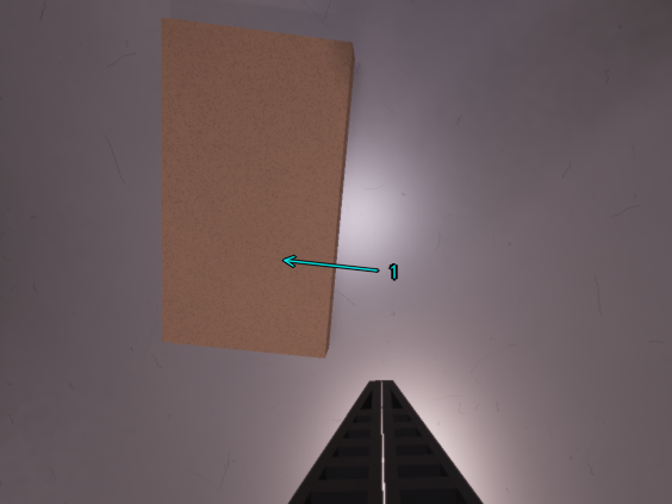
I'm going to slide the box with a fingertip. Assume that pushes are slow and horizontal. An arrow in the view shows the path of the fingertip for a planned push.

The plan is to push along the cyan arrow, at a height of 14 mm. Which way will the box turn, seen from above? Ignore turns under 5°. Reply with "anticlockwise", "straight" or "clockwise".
clockwise

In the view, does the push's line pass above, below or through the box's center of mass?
Below it

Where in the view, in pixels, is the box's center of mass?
(255, 204)
